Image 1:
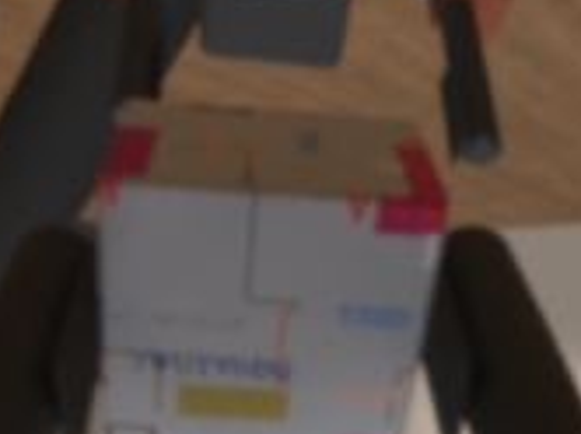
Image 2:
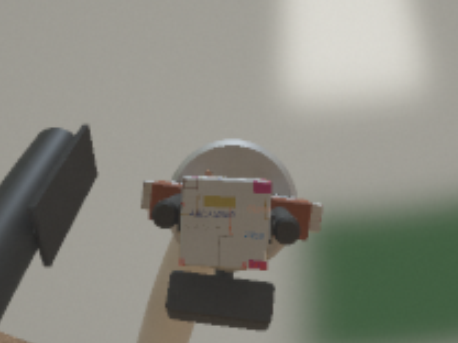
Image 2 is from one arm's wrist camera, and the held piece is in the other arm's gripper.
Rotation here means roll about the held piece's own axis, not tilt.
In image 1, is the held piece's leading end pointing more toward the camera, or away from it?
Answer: Away
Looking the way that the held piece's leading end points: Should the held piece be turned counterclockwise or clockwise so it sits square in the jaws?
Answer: Counterclockwise
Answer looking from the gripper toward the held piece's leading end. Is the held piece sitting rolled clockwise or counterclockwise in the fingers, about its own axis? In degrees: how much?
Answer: 4 deg clockwise
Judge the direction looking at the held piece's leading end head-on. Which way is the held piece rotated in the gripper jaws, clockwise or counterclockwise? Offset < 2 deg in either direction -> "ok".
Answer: Counterclockwise
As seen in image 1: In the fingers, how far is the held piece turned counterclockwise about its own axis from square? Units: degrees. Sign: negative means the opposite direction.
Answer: -4
